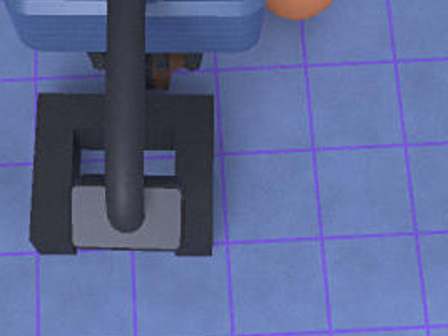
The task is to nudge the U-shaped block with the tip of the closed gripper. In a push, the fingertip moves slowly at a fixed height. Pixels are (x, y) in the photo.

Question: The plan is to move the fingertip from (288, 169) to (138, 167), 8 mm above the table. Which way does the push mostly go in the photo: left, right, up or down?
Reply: left

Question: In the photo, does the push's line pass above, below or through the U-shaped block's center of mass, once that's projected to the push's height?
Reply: Through it

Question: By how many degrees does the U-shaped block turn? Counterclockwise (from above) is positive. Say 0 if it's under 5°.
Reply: 0
